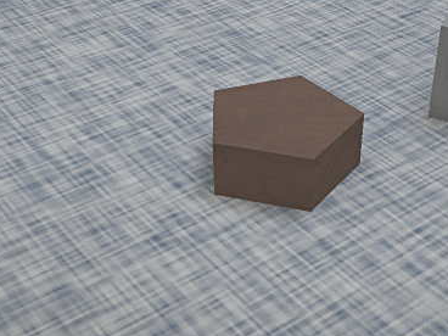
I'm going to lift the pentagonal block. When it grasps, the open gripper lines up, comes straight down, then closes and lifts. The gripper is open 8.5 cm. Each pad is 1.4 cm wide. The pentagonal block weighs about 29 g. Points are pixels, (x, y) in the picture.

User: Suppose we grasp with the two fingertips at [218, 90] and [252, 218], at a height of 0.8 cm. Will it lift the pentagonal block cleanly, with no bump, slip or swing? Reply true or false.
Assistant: true
